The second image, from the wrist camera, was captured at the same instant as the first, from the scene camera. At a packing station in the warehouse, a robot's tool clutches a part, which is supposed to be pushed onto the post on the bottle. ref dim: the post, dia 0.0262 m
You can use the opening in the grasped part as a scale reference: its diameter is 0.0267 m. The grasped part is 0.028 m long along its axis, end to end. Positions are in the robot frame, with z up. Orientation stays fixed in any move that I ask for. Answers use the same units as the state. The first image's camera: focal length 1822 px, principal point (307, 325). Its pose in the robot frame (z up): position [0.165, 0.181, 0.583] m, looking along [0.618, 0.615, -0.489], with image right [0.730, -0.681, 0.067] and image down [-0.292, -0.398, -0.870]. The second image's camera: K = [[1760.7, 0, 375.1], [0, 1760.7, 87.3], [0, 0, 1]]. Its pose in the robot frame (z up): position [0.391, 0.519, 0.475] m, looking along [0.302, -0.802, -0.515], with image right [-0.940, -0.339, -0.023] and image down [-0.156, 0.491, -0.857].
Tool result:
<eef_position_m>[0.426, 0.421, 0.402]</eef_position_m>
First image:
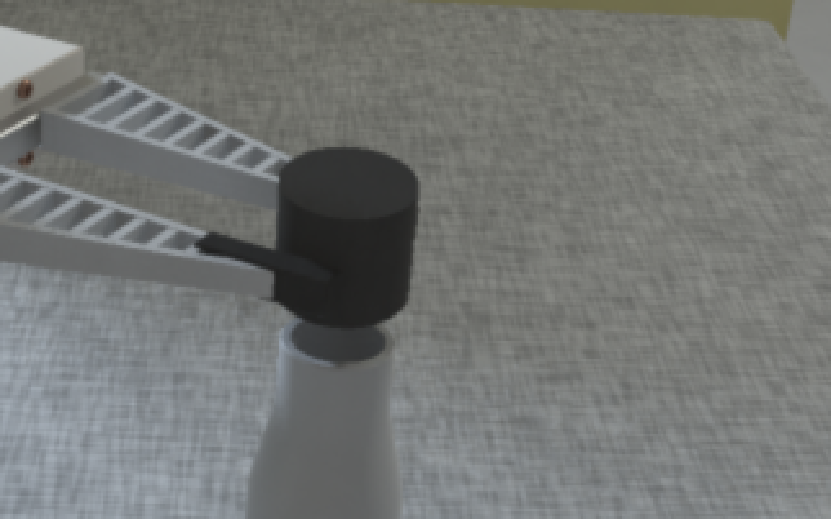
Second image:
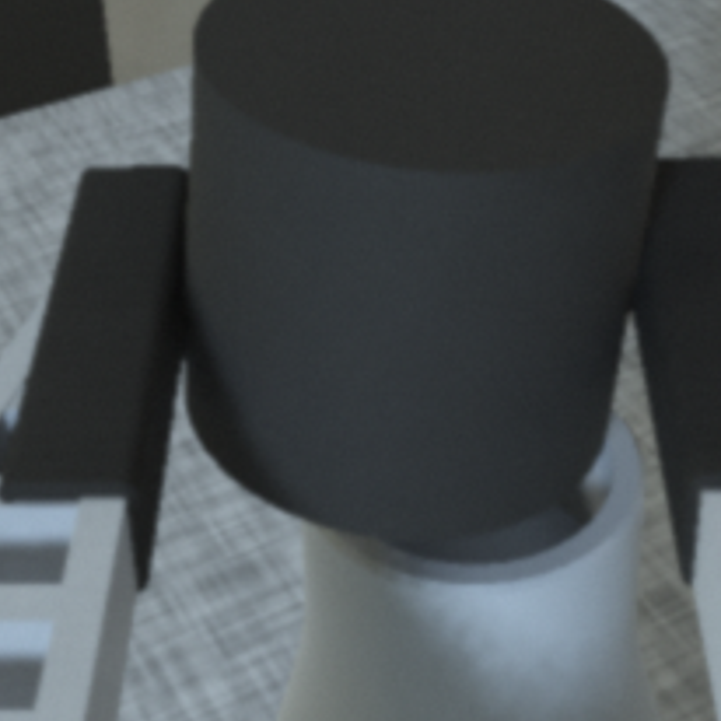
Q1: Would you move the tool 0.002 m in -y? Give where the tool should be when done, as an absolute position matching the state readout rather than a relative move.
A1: [0.426, 0.419, 0.402]
